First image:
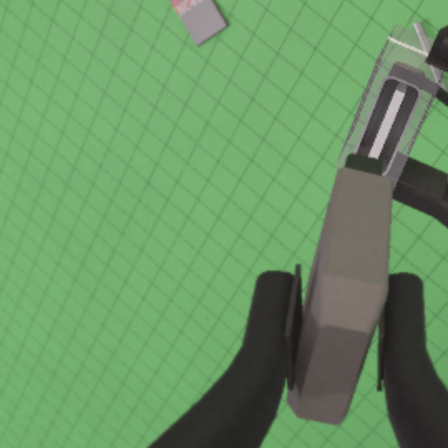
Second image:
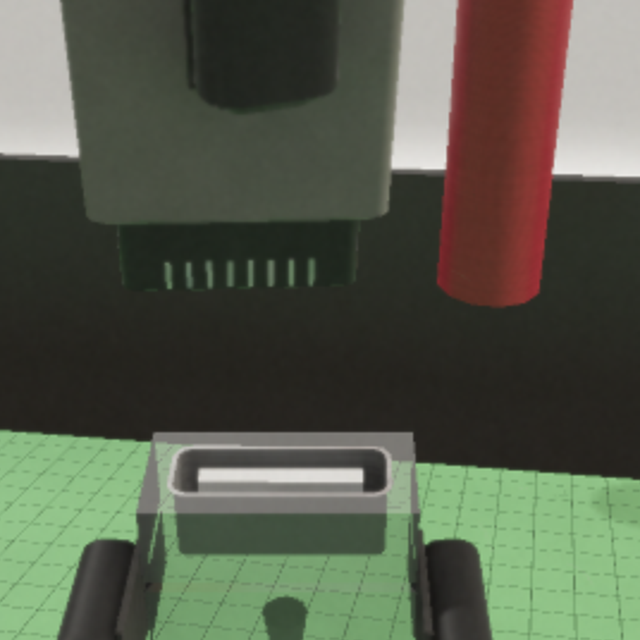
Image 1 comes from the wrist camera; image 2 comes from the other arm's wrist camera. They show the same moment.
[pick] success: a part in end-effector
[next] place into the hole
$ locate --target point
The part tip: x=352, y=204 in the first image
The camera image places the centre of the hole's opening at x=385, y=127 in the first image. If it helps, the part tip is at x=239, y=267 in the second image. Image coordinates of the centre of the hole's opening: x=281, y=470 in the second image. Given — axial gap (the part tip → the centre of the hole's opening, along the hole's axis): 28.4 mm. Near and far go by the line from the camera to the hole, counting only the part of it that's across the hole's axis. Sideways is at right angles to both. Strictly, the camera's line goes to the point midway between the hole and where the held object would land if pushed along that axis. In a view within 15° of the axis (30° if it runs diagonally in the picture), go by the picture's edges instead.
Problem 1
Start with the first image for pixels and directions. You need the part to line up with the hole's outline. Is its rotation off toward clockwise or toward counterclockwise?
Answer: It's off toward counterclockwise.
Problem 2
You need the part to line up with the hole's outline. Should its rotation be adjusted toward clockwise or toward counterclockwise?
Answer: It should be adjusted toward clockwise.
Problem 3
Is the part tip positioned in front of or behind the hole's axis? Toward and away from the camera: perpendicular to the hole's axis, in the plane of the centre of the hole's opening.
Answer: behind
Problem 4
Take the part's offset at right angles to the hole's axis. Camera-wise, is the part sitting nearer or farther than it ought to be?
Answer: farther
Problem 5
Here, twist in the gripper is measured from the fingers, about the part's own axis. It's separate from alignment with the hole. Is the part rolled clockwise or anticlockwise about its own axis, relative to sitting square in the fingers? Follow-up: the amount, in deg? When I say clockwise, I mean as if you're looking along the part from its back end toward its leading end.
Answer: clockwise, 13.2°
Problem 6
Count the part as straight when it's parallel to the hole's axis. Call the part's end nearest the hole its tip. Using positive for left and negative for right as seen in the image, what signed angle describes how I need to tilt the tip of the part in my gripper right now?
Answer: -9.3°
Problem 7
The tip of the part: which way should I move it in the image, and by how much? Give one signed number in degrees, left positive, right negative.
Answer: -9.3°
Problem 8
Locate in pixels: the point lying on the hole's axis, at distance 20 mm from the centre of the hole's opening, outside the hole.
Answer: x=367, y=170
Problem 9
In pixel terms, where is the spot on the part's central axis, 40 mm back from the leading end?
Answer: x=335, y=340
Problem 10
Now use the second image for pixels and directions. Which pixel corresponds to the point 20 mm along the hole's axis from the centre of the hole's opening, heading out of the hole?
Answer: x=277, y=332
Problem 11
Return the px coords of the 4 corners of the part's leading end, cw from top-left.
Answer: x=125, y=249, x=350, y=244, x=357, y=287, x=121, y=293
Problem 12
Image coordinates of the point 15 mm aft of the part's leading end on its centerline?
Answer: x=237, y=152
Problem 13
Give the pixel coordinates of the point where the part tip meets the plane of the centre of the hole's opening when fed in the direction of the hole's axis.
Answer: x=249, y=470
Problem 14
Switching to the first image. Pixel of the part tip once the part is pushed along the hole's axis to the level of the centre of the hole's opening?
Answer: x=380, y=140
